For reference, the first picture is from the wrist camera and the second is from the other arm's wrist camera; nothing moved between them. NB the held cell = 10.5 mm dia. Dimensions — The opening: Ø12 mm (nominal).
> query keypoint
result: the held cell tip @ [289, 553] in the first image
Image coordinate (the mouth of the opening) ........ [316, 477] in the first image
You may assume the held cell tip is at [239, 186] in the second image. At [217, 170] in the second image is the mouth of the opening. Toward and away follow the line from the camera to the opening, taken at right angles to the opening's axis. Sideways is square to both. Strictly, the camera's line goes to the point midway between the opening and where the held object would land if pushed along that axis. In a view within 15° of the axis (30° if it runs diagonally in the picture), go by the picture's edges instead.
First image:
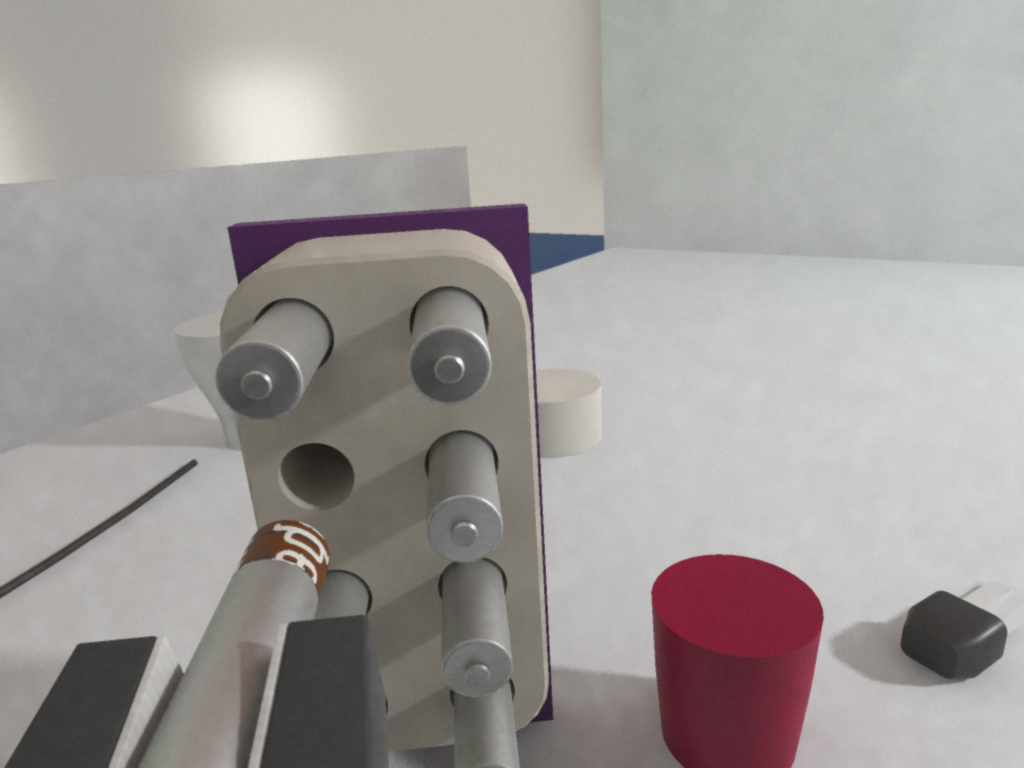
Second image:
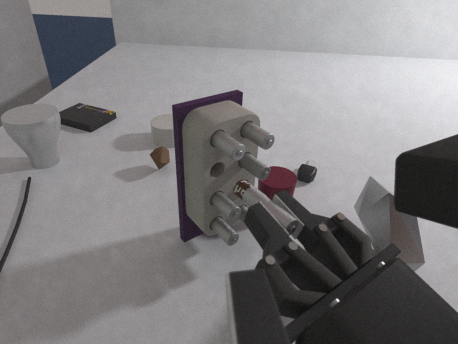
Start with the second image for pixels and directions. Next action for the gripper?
It's lined up and straight, so push it straight in.
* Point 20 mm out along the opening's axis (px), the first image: [290, 544]
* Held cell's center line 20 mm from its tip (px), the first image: [248, 660]
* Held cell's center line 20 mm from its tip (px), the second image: [261, 204]
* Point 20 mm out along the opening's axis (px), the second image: [236, 185]
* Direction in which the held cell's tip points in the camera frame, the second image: [-0.60, -0.46, 0.65]
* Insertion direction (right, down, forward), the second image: [-0.60, -0.46, 0.65]
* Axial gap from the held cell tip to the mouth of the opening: 22.7 mm
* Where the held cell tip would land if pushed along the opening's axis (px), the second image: [217, 169]
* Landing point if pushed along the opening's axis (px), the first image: [319, 475]
